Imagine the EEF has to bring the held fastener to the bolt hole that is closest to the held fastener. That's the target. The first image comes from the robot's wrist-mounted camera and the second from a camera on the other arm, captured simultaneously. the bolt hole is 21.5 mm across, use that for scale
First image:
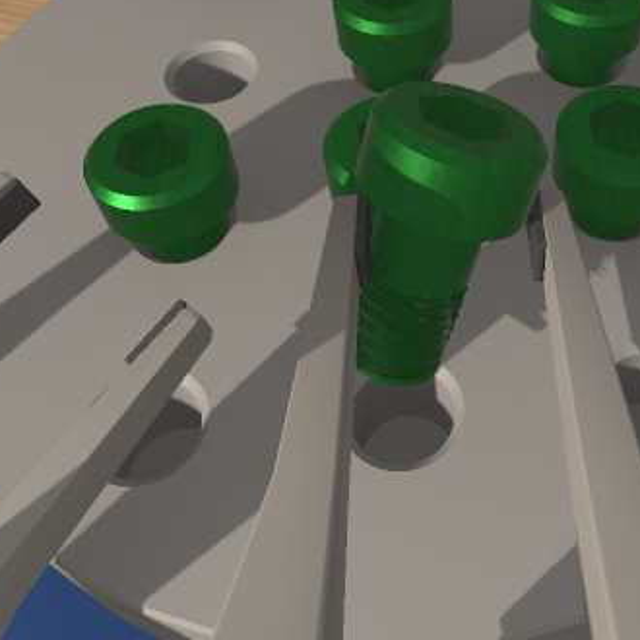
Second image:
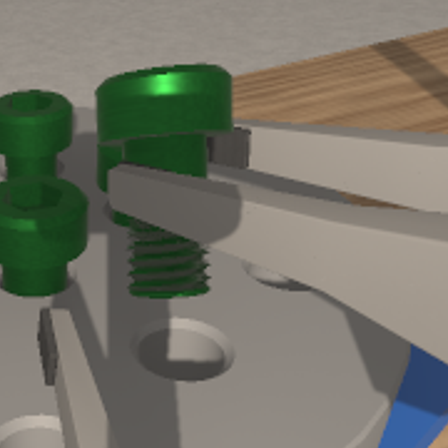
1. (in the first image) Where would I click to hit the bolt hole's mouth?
[401, 410]
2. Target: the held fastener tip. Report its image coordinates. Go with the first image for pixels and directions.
[390, 353]
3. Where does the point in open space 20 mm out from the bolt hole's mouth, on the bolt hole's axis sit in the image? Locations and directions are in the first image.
[395, 362]
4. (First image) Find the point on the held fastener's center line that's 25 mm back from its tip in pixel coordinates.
[424, 247]
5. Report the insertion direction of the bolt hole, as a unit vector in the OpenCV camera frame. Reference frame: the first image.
[0.00, 0.64, 0.76]
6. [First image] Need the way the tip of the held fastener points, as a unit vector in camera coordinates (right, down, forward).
[-0.28, 0.85, 0.44]
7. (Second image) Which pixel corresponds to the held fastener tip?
[168, 292]
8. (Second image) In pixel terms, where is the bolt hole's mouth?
[181, 347]
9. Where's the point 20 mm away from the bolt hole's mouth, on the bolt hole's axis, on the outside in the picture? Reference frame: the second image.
[189, 282]
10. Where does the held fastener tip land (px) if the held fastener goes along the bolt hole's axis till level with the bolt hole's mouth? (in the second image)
[163, 342]
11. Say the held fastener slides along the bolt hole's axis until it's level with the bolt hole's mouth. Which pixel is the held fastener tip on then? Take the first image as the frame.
[395, 389]
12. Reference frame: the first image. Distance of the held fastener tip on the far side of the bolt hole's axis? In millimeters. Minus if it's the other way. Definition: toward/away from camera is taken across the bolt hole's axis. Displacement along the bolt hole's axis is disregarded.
5
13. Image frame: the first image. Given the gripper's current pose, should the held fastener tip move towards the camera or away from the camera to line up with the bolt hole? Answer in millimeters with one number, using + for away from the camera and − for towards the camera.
-5
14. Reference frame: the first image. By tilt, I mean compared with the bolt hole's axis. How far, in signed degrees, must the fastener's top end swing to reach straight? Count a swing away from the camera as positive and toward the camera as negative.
-19°
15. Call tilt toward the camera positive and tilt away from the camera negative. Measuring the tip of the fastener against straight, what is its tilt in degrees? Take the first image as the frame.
+19°
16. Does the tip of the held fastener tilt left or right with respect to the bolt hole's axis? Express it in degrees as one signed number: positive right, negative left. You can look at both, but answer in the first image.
-20
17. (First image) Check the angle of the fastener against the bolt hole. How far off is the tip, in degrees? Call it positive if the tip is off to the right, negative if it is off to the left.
-20°
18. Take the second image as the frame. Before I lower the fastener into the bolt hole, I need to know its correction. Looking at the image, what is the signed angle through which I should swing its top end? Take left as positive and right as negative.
-8°
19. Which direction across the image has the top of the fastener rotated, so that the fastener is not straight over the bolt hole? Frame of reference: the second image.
Left
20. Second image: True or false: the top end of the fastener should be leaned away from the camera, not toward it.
False
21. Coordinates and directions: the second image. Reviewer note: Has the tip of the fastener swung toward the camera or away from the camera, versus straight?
The tip has swung 26° toward the camera.
